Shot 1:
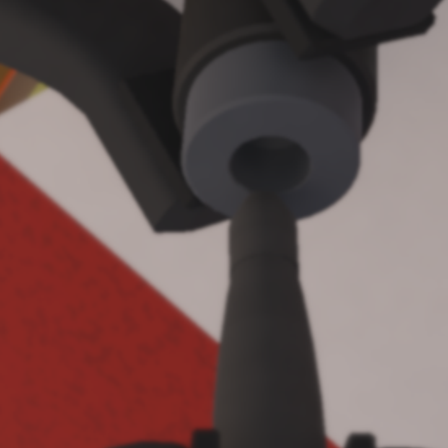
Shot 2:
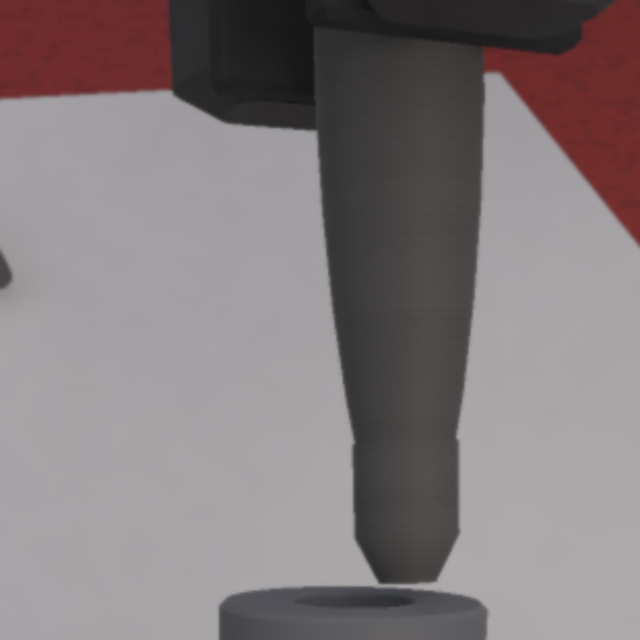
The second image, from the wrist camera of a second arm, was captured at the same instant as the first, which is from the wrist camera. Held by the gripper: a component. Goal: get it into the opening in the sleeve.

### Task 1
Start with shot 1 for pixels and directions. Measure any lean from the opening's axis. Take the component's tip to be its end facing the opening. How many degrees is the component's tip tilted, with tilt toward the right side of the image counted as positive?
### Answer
-4°
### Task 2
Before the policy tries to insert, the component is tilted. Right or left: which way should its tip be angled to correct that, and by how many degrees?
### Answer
Right, 4 degrees
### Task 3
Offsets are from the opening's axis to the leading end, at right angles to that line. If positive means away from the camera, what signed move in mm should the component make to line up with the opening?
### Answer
-4.0 mm
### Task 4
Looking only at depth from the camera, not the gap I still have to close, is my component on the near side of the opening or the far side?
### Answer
It's on the far side.
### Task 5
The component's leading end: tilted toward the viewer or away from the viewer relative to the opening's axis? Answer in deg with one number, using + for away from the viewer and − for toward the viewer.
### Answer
1
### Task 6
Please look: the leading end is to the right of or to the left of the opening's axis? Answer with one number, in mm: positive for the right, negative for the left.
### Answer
-0.5
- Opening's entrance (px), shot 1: (269, 167)
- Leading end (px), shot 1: (262, 203)
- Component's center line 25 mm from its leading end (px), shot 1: (268, 418)
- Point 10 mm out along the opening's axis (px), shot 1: (264, 249)
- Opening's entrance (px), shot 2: (352, 600)
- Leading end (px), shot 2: (407, 582)
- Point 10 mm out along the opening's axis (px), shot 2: (356, 443)
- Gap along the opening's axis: 1.0 mm
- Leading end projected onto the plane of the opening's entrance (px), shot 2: (406, 597)
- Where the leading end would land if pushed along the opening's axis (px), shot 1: (262, 195)
